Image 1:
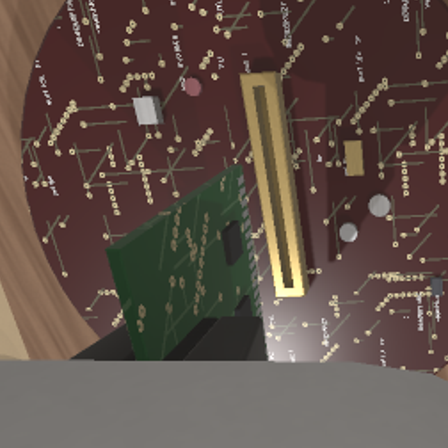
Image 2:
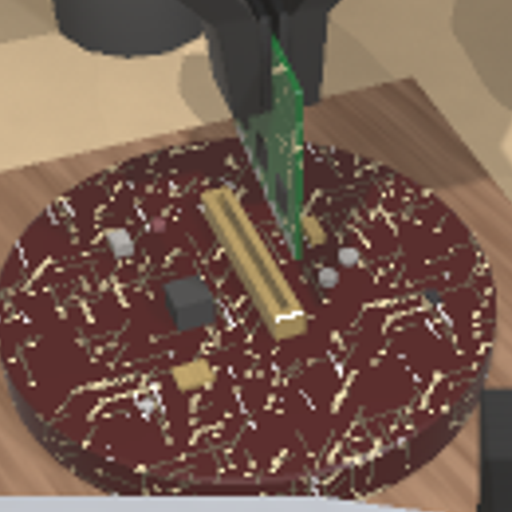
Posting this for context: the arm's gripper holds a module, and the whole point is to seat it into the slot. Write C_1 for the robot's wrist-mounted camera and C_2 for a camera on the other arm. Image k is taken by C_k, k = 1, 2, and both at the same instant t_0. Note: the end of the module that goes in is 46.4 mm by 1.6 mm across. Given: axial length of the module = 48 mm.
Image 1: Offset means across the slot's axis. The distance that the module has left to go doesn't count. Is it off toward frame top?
No

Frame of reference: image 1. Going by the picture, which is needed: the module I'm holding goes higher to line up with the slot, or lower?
higher

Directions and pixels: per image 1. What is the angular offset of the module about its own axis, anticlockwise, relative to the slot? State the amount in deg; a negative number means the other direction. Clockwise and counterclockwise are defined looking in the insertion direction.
-4

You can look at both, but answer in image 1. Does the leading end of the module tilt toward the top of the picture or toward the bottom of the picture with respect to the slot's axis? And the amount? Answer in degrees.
6 deg up

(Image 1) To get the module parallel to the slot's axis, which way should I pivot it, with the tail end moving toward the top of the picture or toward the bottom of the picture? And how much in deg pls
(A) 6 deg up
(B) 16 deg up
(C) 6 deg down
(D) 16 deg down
A

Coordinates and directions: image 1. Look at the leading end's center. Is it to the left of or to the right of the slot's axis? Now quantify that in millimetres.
0.8 mm right

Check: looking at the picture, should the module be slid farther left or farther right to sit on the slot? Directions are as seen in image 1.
Farther left
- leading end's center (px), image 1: [254, 282]
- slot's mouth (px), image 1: [274, 194]
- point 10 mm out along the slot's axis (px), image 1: [265, 200]
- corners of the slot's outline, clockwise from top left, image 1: [252, 86], [264, 85], [294, 287], [283, 288]
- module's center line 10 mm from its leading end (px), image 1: [241, 303]
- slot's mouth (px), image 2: [250, 249]
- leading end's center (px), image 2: [266, 190]
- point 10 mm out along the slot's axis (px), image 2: [249, 219]
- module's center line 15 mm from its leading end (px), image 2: [265, 141]
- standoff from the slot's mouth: 29.2 mm
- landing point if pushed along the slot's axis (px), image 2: [270, 283]
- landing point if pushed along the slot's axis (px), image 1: [283, 250]

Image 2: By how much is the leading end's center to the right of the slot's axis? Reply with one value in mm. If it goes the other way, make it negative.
4.5

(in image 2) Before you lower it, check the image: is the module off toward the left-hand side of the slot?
No

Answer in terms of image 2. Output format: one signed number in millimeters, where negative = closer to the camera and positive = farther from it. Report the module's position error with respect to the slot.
-12.9

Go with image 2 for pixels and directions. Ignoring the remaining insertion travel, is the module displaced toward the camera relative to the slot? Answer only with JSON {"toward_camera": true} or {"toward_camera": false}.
{"toward_camera": true}
